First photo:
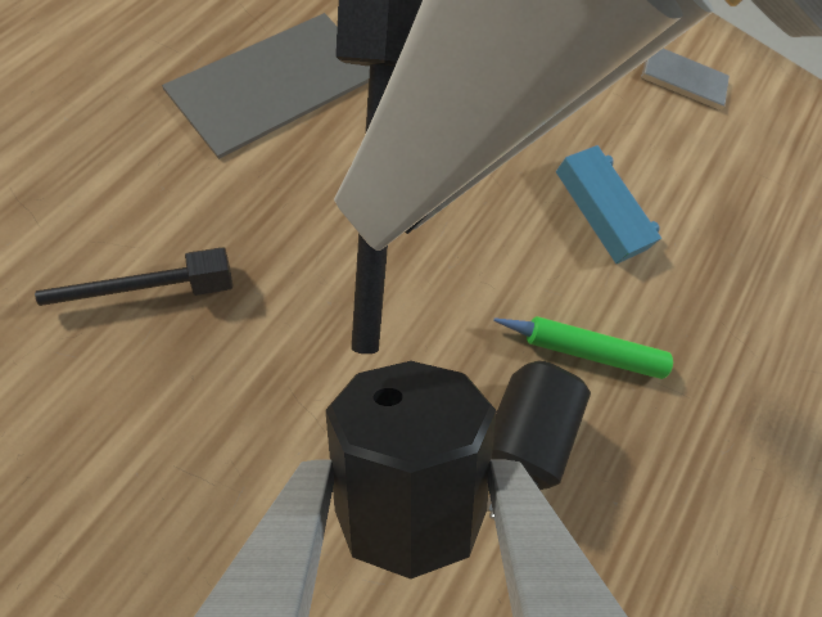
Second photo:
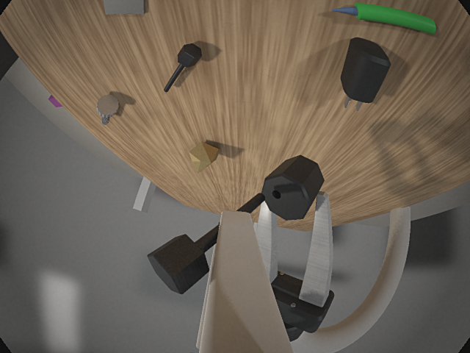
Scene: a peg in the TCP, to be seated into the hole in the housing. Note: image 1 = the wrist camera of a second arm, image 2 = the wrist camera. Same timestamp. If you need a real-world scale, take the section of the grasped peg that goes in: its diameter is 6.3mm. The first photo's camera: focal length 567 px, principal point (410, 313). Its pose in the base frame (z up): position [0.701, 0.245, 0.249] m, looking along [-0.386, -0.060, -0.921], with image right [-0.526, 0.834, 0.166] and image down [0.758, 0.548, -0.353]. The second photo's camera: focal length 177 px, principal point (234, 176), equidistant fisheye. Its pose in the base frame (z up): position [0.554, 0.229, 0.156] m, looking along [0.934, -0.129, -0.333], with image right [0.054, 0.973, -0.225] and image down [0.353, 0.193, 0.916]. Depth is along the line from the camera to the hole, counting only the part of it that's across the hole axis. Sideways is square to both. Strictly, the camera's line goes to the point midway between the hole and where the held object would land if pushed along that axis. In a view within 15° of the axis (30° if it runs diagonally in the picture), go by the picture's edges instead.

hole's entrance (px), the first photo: (388, 396)
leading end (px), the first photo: (365, 348)
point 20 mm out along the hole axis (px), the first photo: (386, 321)
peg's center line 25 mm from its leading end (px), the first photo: (373, 239)
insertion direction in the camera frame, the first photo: [0.00, 0.87, 0.49]
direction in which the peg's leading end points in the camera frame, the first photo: [-0.10, 0.93, 0.35]
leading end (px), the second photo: (260, 197)
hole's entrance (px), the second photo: (276, 194)
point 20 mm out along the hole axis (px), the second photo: (260, 211)
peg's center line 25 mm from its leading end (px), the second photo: (238, 216)
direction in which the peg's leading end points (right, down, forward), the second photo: [0.58, -0.31, 0.75]
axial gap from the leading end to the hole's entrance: 11 mm
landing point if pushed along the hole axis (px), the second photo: (269, 188)
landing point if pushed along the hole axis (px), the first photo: (366, 387)
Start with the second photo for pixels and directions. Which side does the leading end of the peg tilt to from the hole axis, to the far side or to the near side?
far side
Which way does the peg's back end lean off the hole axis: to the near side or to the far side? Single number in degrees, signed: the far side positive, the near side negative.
-10.2
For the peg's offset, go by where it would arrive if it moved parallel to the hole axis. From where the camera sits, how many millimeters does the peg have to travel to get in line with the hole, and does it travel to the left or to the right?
6 mm, to the right
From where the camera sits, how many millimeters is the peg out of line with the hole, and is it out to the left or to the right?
6 mm, to the left
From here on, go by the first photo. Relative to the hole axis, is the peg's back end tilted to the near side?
no
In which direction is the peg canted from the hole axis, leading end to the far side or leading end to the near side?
near side
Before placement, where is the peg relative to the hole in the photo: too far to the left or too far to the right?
It's too far to the left.
